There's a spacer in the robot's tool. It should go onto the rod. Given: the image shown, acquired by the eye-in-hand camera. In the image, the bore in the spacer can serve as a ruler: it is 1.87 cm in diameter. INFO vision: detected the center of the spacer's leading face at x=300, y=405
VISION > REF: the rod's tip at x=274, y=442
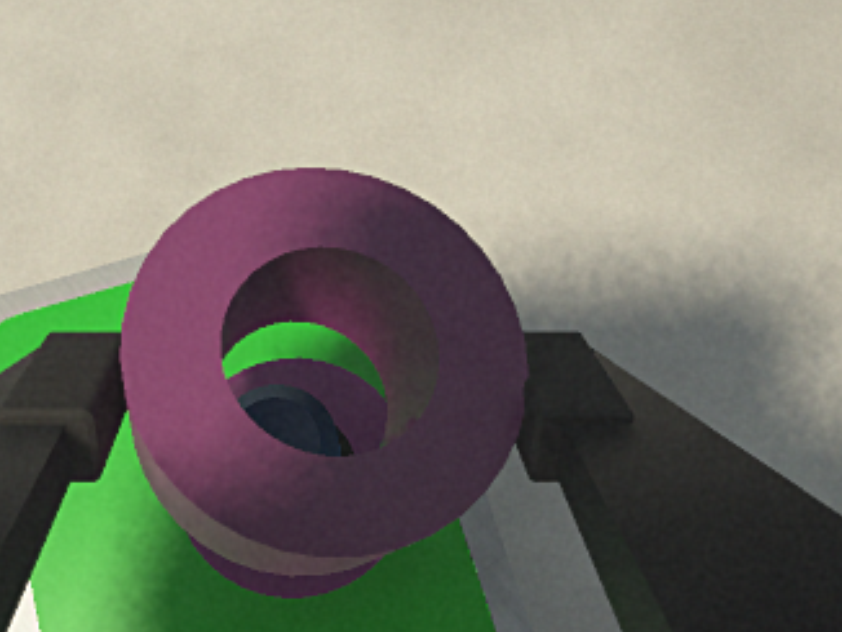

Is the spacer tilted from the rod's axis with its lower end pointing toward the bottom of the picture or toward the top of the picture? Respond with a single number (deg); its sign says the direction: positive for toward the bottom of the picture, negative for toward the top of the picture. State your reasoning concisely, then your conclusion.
Lower end at x=300, y=405
10 mm back along its center line: x=316, y=375
If it were straight, that would be at x=293, y=382
The difference has a component of 7.7 px toward the top of the picture
At about 10.52 px/mm, that's 7.7 / 10.52 = 0.7 mm
Its top leans asin(0.7 / 10) = 4° that way, so its lower end points toward the bottom of the picture
So: 4

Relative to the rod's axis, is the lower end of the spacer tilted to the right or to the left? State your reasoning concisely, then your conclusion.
Lower end at x=300, y=405
10 mm back along its center line: x=316, y=375
If it were straight, that would be at x=293, y=382
The difference has a component of 23.2 px to the right
At about 10.82 px/mm, that's 23.2 / 10.82 = 2.1 mm
Its top leans asin(2.1 / 10) = 12° that way, so its lower end points to the left
So: Left

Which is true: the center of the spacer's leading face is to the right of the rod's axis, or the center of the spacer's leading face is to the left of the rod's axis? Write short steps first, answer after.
Lower end at x=300, y=405, rod at x=274, y=442
Gap along the axis ≈ 6.9 mm
Pushed straight on, it lands at x=304, y=417
Its miss has a component of 29.9 px to the right
Scale that way ≈ 8.94 px/mm
Offset = 29.9 / 8.94 = 3.3 mm
So: Right

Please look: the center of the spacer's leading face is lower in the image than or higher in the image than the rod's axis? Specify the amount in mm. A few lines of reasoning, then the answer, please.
Lower end at x=300, y=405, rod at x=274, y=442
Gap along the axis ≈ 6.9 mm
Pushed straight on, it lands at x=304, y=417
Its miss has a component of 24.4 px toward the top of the picture
Scale that way ≈ 8.84 px/mm
Offset = 24.4 / 8.84 = 2.8 mm
So: Higher, 2.8 mm

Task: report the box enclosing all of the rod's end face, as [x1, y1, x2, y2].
[229, 397, 319, 488]

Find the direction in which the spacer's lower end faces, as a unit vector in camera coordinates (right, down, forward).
[-0.17, 0.32, 0.93]

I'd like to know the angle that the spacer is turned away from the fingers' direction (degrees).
48°
